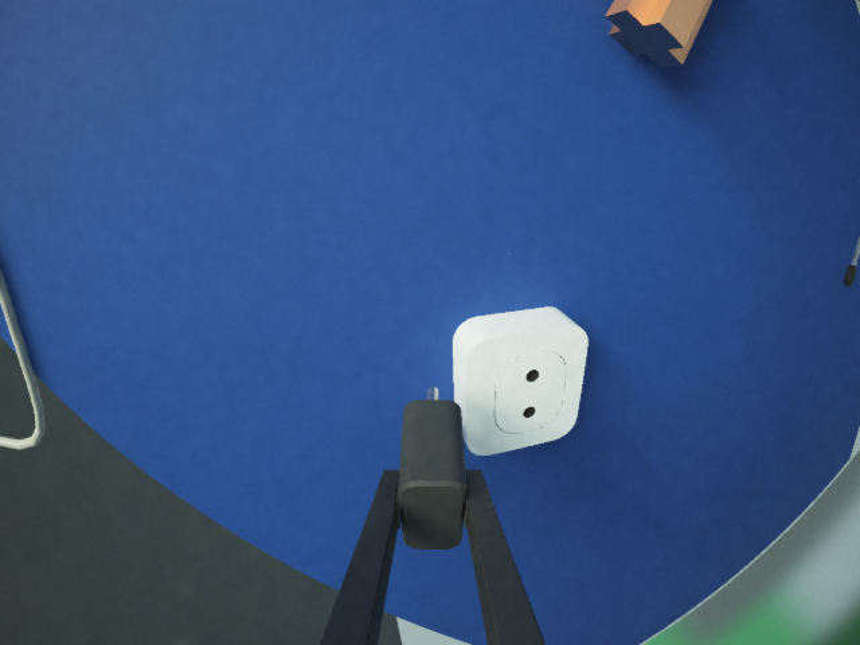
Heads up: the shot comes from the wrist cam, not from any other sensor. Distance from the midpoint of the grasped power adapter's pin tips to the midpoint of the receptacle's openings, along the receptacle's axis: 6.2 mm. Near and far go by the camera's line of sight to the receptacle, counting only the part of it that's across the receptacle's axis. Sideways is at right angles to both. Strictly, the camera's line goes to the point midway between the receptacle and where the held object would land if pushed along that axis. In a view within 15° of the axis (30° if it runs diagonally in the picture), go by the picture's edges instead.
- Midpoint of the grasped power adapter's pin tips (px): (432, 408)
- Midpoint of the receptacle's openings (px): (530, 394)
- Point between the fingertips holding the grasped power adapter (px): (432, 483)
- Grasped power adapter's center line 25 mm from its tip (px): (432, 458)
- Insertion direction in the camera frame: [-0.22, -0.43, 0.87]
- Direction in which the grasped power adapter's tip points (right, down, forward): [0.00, -0.56, 0.83]
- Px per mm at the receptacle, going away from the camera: 1.7
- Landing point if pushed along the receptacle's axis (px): (429, 399)
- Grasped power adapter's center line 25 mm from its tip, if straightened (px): (448, 450)
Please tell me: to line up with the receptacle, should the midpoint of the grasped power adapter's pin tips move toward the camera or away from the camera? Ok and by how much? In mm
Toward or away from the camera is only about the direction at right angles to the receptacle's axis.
24.9 mm away
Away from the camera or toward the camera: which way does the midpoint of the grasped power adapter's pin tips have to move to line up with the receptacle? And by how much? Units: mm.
24.9 mm away
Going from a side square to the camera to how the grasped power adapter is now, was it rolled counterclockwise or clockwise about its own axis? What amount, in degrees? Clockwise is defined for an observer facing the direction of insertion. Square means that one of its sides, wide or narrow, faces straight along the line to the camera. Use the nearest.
0 degrees
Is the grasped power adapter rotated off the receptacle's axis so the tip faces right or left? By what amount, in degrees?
15 degrees right
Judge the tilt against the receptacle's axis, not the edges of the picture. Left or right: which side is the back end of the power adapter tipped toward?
Left
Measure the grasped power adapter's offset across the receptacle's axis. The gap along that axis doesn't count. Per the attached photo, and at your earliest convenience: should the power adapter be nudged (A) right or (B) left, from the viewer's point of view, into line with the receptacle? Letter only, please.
A
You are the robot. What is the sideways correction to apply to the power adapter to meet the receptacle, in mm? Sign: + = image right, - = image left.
+37.4 mm
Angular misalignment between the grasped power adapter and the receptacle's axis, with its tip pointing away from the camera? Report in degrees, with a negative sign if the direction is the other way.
-1
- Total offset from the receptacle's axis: 44.9 mm
